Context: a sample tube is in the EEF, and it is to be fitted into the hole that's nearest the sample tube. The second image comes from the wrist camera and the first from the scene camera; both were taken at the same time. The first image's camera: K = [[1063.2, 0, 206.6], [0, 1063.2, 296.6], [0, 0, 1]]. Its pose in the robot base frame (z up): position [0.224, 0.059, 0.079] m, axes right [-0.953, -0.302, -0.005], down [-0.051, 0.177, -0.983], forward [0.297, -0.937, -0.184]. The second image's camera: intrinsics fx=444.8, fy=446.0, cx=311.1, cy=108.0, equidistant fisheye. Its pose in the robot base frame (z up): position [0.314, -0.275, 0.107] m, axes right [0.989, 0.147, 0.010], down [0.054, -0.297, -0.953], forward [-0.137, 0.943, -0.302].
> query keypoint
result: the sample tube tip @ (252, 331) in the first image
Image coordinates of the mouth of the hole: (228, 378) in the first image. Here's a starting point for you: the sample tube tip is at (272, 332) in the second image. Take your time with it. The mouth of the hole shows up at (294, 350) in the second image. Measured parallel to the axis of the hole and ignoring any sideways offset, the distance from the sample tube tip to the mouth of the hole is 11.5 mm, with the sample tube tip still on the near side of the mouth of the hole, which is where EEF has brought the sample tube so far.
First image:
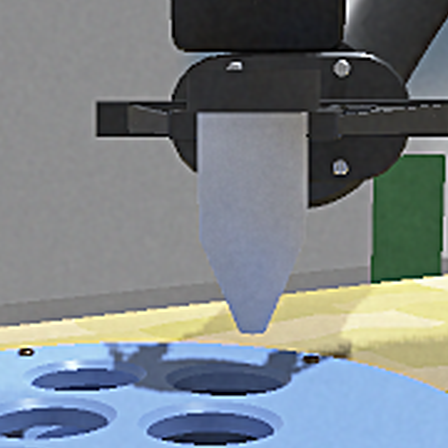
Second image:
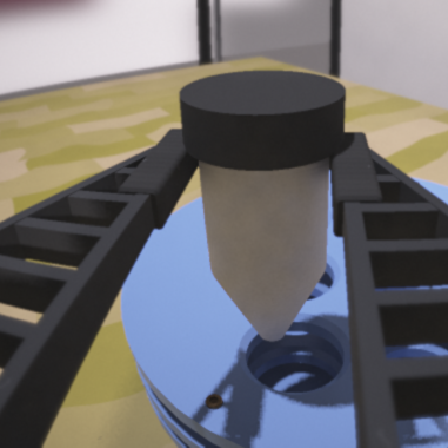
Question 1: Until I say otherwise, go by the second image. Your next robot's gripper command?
Move the sample tube 0.59 cm to the right and 0.34 cm away from the viewer. Then guide it straight in.

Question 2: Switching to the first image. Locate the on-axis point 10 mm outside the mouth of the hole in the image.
(228, 339)

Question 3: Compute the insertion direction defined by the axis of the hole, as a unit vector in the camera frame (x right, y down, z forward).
[0.01, 0.98, 0.18]

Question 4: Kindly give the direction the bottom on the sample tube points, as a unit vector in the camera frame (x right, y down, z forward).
[0.01, 0.98, 0.18]

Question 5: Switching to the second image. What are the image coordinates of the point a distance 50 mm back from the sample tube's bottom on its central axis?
(264, 157)

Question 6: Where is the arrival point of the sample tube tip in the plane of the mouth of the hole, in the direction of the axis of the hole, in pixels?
(274, 359)

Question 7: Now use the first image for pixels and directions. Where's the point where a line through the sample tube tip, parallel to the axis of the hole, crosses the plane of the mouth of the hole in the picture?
(252, 375)
